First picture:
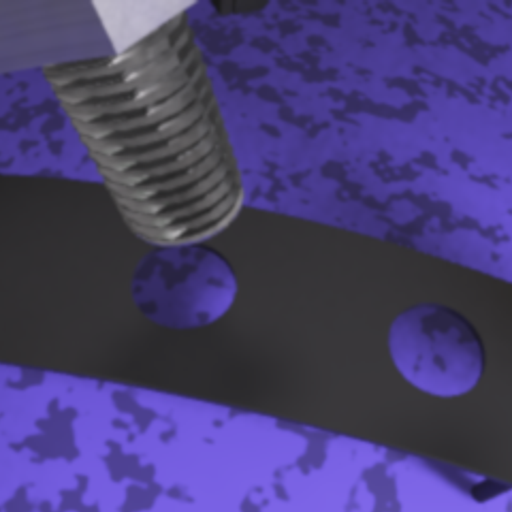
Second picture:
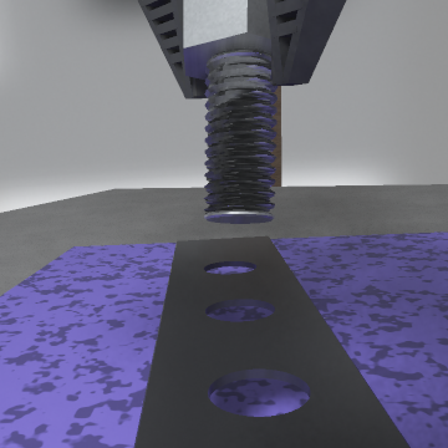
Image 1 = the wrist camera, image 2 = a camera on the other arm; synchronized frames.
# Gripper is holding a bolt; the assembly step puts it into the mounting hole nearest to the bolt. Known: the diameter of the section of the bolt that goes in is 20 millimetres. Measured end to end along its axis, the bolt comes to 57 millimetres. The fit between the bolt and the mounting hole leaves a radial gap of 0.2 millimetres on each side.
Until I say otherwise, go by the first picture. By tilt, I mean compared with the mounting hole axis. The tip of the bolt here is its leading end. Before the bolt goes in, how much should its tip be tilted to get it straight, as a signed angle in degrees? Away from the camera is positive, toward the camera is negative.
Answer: +8°
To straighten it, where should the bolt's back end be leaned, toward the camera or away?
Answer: It should be leaned toward the camera.
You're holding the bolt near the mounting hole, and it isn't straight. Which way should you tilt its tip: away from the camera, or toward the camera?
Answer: away
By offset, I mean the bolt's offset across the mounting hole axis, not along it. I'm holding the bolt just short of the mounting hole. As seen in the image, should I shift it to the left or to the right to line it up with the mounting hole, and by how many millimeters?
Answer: To the left, 1.0 mm
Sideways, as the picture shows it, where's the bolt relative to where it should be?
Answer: Too far right
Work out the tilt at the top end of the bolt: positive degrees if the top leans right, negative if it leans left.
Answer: -14°
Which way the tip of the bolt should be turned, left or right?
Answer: It should be turned to the left.
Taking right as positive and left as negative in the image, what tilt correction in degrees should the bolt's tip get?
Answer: -14°
